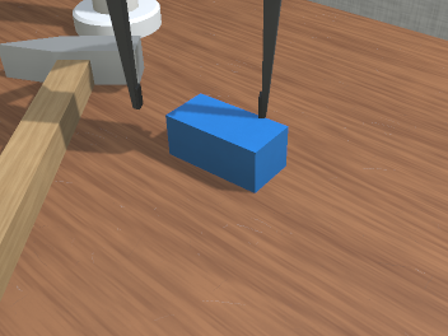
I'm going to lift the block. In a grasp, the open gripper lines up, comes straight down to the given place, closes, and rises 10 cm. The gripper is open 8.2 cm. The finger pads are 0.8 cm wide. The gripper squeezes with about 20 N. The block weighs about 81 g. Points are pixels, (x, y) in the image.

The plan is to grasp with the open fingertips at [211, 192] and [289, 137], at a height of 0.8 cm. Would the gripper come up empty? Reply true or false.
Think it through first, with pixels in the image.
Way in: clear.
The fingers overlap it by 2.4 cm from their tips.
Width at the pads: 3.6 cm
Once gripped, the pads press on it head-on.
Weight: about 81 g
Center of mass: [226, 140], 2.3 cm horizontally from the middle of where it's gripped
The pads can hold that.
Answer: false
